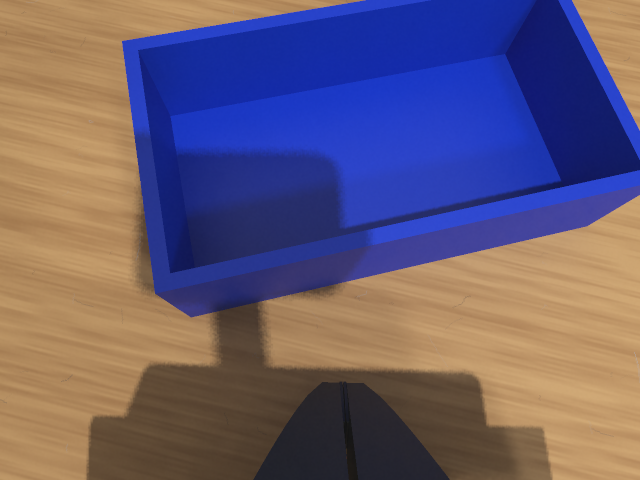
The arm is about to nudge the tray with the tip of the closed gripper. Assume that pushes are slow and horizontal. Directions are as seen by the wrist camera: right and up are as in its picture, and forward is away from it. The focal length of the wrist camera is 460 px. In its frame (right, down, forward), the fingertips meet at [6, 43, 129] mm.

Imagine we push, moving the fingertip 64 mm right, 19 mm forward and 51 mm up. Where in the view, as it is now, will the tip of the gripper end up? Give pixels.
[537, 214]

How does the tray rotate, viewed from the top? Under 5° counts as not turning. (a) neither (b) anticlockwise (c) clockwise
b
